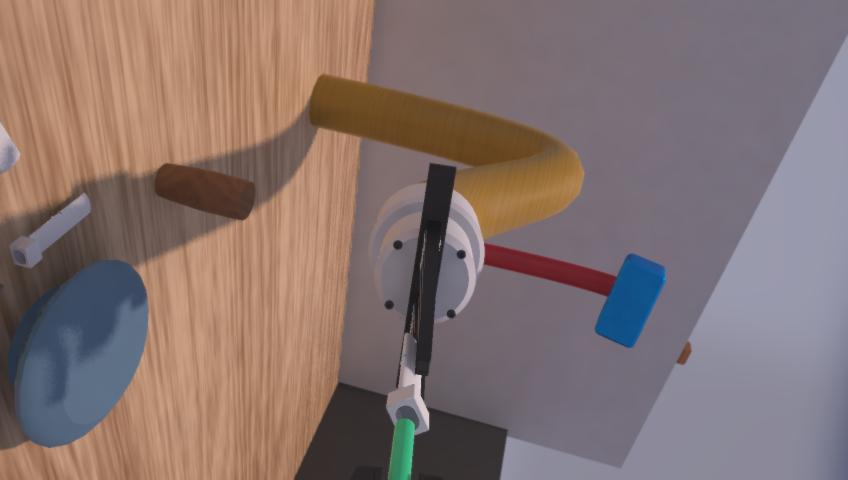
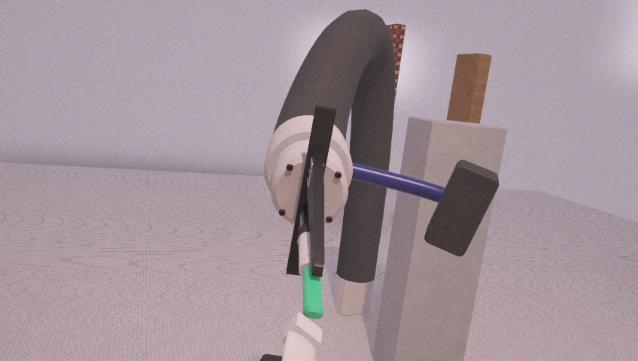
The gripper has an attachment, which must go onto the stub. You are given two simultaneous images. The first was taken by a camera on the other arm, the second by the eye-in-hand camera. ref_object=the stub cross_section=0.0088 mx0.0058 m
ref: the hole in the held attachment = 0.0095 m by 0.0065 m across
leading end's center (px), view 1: (407,418)
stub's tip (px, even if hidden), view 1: (404,427)
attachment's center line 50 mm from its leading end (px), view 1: (412,352)
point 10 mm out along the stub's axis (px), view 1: (406,408)
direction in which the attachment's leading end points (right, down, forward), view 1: [-0.02, 0.25, -0.97]
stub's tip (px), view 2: (313,315)
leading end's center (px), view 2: (303,328)
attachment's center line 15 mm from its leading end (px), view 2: (299,352)
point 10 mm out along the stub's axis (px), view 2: (313,329)
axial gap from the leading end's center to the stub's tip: 11.2 mm
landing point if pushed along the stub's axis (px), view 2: (303,311)
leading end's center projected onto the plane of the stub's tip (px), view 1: (405,440)
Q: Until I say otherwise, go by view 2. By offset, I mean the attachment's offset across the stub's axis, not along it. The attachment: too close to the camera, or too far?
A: Too close
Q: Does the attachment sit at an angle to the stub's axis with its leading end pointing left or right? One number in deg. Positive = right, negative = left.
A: 5
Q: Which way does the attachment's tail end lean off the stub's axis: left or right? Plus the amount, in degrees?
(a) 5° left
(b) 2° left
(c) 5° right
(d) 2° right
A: a
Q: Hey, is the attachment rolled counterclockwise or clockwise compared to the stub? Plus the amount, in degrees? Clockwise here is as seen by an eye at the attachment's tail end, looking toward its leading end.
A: clockwise, 31°
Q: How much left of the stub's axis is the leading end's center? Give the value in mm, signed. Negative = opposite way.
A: 4.3
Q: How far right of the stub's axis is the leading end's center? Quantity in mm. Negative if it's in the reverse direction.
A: -4.3
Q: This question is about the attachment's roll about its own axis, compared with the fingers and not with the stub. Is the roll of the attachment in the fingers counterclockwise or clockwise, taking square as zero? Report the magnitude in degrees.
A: clockwise, 31°
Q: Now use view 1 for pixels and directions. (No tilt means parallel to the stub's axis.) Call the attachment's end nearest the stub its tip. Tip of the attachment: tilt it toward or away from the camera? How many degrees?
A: Away, 5°
